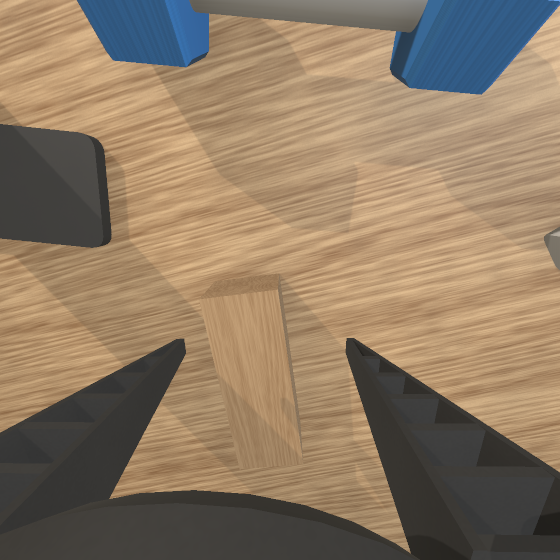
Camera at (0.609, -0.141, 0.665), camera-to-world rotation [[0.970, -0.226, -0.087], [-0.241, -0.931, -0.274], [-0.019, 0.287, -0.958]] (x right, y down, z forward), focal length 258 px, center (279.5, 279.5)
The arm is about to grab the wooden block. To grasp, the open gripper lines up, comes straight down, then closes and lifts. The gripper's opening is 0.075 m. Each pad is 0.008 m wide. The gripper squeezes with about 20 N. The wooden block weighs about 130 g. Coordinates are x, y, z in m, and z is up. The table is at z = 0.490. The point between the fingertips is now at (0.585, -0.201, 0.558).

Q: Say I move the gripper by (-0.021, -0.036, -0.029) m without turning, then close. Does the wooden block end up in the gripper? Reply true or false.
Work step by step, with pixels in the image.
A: Open fingertips: (190, 377) and (311, 377)
Their height above the table: 0.039 m
Way in: clear.
Between the pads: nothing. They close 0.004 m short of it.
Answer: false

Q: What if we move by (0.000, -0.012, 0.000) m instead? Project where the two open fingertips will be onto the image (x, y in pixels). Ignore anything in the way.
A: (193, 367) and (350, 366)

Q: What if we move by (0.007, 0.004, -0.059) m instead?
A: (224, 292) and (334, 291)
